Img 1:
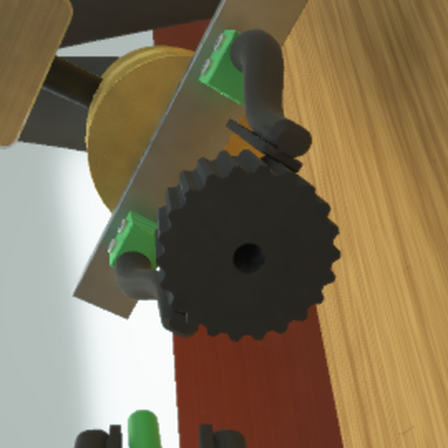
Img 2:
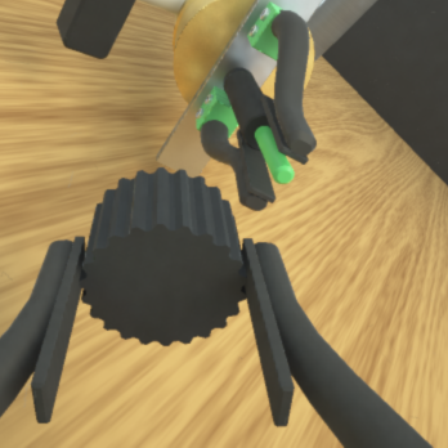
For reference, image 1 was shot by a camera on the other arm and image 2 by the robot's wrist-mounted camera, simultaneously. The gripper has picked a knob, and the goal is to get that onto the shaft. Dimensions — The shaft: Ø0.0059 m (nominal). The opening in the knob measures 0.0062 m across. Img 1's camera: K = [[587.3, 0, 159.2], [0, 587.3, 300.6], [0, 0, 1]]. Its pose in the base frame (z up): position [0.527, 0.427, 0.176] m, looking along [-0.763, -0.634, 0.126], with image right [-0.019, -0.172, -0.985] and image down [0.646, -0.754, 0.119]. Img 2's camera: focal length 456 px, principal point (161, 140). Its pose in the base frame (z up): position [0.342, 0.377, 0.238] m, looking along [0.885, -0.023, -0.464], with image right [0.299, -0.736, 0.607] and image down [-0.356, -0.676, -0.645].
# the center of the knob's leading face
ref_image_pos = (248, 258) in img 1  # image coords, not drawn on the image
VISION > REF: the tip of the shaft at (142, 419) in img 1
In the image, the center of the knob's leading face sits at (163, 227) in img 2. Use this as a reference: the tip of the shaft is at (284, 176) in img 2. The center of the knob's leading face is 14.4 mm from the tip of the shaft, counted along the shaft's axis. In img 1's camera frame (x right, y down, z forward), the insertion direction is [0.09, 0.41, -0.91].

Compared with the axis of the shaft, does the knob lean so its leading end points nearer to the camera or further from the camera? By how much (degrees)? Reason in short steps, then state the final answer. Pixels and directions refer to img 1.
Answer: Leading end at (248, 258)
20 mm back along its center line: (234, 230)
If it were straight, that would be at (228, 227)
The difference has a component of 4.6 px further from the camera
At about 4.22 px/mm, that's 4.6 / 4.22 = 1.1 mm
Its tail end leans asin(1.1 / 20) = 3° that way, so its leading end points nearer to the camera
So: Nearer, 3°
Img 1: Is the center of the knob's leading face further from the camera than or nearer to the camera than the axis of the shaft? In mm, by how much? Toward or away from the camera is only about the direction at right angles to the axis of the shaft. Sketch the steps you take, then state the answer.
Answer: Img 1: leading end at (248, 258), shaft at (142, 419)
Img 2: leading end at (163, 227), shaft at (284, 176)
Let g be the gap along the axis, d the offset away from img 1's camera, and s the offset to the right in img 1
s ≈ 28.0 mm
In img 1 it looks 27.9 mm out along the axis: 0.59 g - 0.79 d + 0.18 s = 27.9
In img 2 it looks -0.6 mm out along the axis: 0.53 g + 0.81 d + 0.24 s = -0.6
Solving: g = 14.2 mm, d = -18.3 mm
So: Nearer, 18.3 mm
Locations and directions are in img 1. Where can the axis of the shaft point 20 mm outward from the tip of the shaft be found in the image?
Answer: (136, 364)
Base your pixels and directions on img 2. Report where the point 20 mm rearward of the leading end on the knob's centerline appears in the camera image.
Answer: (163, 288)
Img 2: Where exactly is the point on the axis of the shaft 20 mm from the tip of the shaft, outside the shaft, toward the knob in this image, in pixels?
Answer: (304, 218)
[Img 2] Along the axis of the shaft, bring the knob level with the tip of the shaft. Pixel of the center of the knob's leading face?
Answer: (164, 197)
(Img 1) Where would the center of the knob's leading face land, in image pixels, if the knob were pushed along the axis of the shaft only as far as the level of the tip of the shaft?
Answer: (267, 287)
